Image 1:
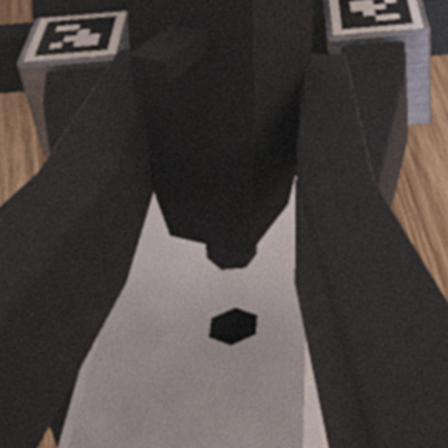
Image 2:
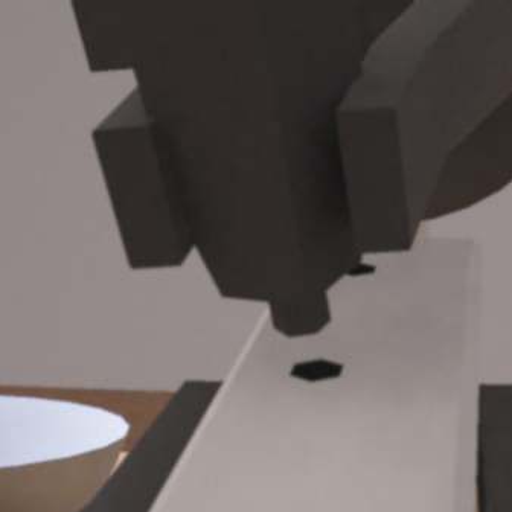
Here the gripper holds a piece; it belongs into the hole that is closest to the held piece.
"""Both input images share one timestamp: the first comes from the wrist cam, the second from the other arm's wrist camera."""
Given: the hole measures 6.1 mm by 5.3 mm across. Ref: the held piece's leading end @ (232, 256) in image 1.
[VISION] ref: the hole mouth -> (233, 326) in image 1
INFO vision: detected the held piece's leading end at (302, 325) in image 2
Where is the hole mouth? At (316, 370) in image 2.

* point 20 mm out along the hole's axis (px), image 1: (207, 180)
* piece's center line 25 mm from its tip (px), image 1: (225, 49)
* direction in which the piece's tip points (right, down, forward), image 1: [-0.04, 0.88, 0.47]
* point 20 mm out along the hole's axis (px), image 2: (305, 175)
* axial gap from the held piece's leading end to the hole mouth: 6.6 mm
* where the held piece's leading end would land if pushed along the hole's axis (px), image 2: (306, 386)
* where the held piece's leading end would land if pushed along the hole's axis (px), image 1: (239, 300)
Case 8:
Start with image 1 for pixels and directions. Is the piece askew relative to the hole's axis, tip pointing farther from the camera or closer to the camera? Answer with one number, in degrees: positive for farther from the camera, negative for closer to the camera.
-4
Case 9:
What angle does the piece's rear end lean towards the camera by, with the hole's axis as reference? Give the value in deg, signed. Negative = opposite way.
-4
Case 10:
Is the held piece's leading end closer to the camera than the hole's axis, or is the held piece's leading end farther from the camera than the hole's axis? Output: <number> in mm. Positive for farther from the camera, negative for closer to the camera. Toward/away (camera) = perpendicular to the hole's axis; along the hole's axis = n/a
3.9
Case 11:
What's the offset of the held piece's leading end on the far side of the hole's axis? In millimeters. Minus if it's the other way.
3.9
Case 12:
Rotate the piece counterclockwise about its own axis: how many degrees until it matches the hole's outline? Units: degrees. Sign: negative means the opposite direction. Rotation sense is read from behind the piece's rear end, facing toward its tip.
21
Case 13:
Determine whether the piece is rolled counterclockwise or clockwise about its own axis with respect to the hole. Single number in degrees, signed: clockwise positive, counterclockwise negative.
21
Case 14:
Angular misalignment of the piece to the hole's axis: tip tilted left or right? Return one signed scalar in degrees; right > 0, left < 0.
-6
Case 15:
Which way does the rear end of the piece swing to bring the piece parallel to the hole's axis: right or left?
left
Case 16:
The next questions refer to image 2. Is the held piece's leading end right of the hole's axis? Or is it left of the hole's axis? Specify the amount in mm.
left, 1.1 mm
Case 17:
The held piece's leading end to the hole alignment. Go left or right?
right
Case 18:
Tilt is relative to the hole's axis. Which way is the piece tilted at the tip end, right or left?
Right
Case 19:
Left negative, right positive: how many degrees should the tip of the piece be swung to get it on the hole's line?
-6°
